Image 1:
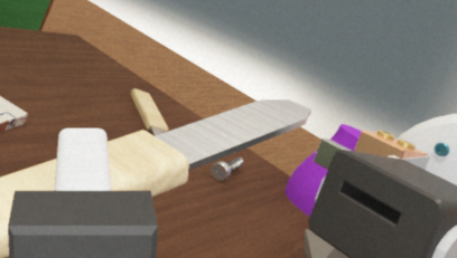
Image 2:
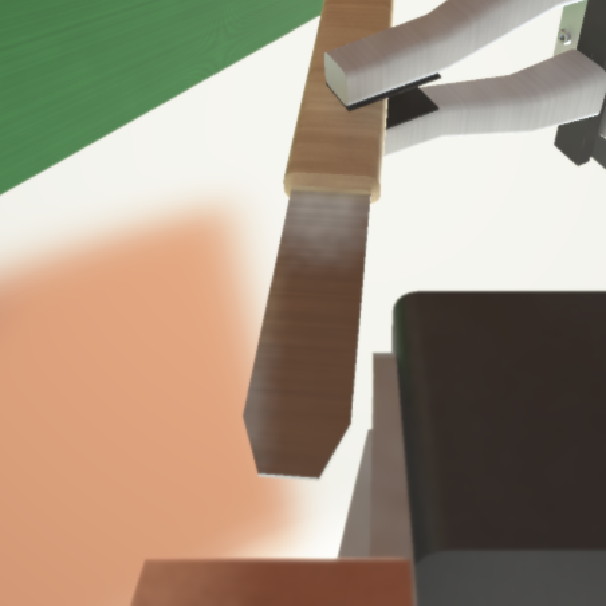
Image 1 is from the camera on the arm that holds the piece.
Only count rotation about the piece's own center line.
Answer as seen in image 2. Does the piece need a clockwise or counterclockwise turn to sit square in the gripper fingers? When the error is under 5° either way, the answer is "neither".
neither
